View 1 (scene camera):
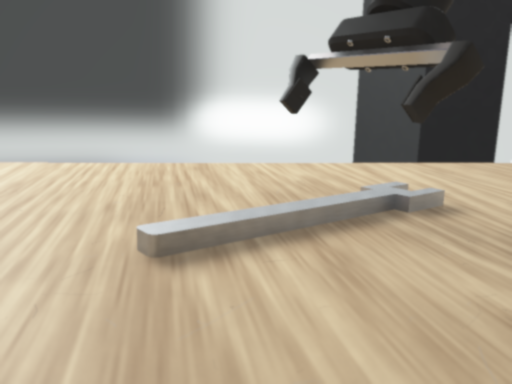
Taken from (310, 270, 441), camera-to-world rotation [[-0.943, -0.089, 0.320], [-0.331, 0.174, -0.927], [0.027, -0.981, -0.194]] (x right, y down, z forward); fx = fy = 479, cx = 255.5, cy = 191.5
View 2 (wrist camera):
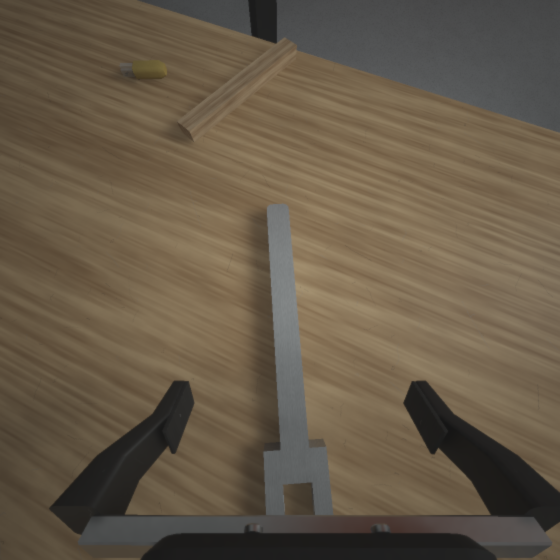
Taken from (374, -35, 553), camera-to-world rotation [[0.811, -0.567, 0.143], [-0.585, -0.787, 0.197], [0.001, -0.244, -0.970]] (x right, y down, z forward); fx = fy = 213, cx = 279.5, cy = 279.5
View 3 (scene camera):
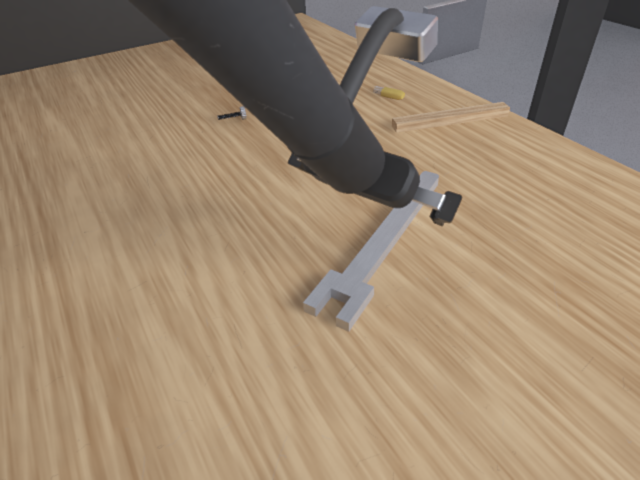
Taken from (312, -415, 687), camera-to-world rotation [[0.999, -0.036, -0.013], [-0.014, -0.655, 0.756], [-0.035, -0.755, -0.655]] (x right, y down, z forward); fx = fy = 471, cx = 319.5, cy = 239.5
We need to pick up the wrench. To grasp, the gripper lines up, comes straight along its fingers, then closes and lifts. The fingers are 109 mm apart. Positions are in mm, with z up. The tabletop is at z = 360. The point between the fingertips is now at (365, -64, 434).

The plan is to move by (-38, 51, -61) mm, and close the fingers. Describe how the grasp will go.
A finger hits the wrench on the way in.
